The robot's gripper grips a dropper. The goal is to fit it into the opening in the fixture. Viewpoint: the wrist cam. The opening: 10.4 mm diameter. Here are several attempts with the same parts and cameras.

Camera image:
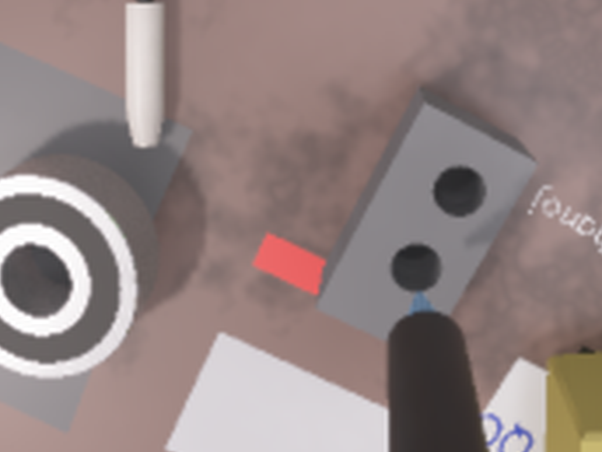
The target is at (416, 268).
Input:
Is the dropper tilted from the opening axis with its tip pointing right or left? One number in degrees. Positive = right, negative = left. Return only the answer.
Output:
0.0
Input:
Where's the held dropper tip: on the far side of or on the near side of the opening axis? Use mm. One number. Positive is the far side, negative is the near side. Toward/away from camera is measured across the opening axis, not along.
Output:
0.0
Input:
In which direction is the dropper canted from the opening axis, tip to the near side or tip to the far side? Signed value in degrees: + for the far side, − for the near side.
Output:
0.0

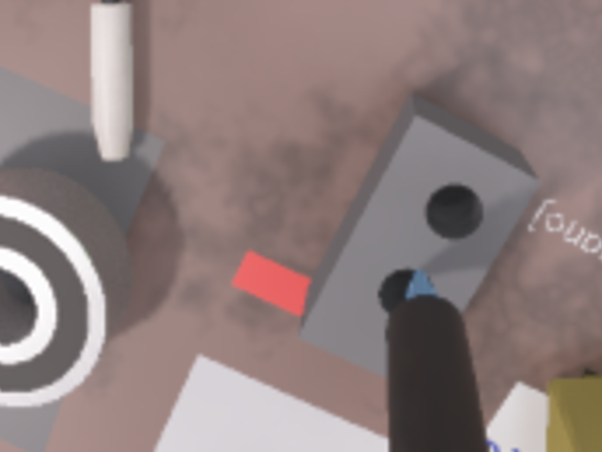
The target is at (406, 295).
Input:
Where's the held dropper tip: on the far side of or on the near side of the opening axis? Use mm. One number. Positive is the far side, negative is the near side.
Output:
-4.0
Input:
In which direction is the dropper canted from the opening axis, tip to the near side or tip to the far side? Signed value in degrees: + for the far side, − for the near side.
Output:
-2.3

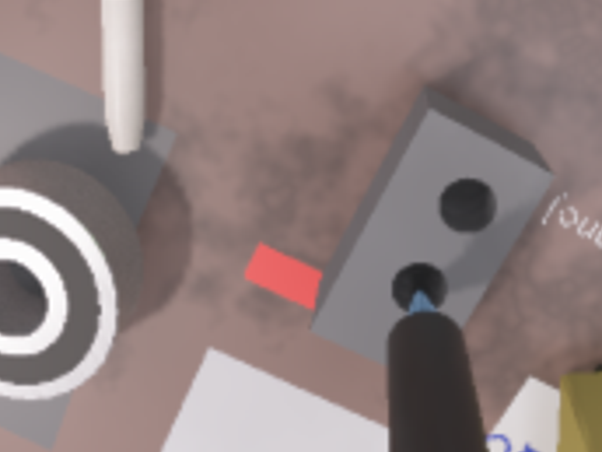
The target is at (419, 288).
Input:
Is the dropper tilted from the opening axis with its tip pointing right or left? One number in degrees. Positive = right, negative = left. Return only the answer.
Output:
-0.8
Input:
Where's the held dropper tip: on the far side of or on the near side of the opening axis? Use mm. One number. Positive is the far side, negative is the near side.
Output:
1.5
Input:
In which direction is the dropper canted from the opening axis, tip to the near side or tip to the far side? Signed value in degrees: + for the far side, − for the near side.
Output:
2.0

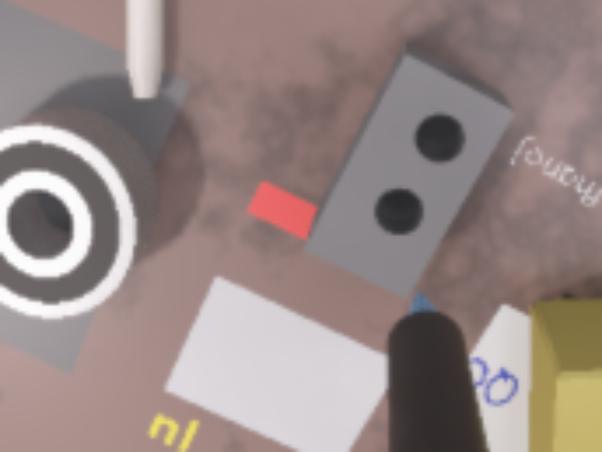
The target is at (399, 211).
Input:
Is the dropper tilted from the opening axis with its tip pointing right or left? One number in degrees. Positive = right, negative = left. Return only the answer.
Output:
-1.4
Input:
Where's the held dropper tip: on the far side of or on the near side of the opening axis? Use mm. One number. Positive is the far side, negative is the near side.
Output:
7.5
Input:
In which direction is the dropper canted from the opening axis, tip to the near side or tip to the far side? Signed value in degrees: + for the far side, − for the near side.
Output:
1.9

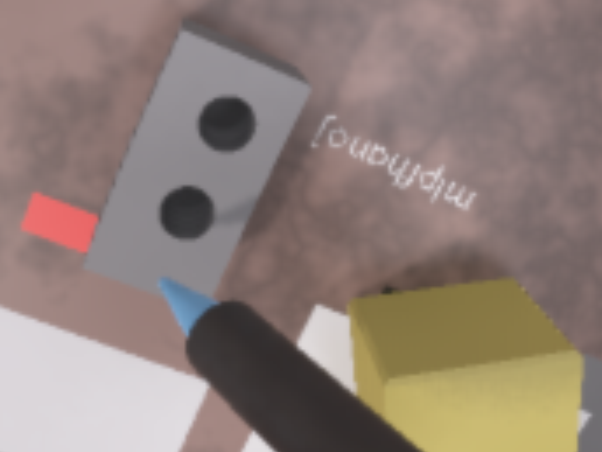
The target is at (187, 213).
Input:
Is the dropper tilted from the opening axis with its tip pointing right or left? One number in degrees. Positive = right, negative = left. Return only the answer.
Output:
-25.5
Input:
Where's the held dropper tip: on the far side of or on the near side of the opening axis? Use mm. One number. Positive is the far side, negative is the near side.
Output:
7.5
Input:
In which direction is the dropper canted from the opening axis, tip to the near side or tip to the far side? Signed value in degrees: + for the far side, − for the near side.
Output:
-2.4

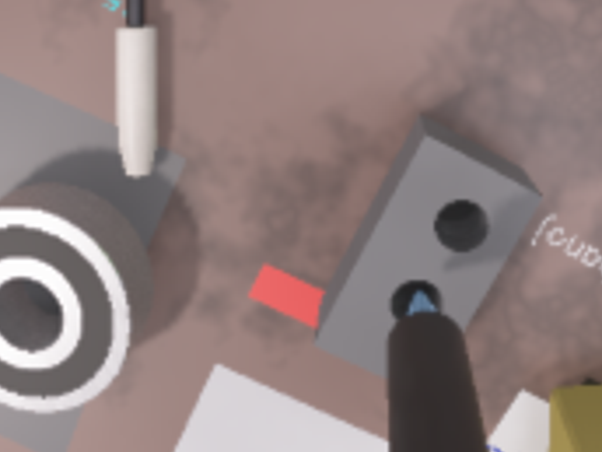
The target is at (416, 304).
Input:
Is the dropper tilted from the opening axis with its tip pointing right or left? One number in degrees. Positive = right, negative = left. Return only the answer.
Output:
0.0
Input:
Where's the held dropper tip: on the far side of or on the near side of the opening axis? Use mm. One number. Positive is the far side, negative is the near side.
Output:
-4.8
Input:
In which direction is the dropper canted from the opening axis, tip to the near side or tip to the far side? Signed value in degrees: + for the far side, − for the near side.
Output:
0.0

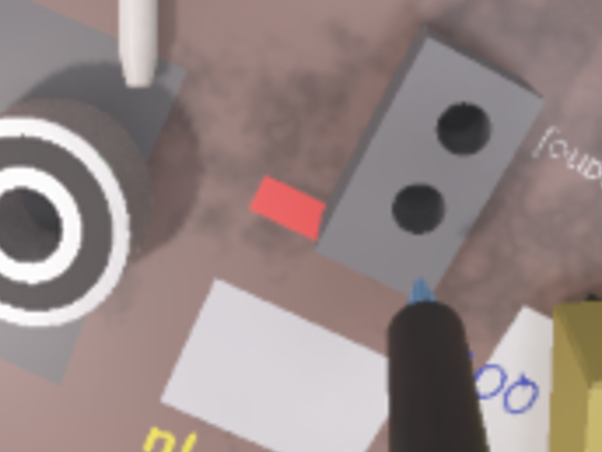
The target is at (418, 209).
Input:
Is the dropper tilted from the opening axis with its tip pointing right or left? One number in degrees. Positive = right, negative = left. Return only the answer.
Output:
0.0
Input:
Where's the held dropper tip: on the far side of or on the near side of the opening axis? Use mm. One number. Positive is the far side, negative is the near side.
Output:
9.4
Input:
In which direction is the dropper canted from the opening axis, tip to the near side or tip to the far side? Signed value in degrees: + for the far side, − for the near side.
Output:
0.0

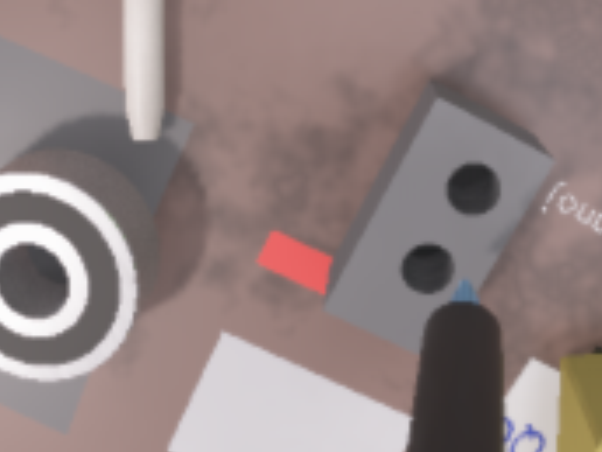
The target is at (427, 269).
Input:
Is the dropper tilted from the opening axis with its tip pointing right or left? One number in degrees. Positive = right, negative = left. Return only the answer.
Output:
6.5
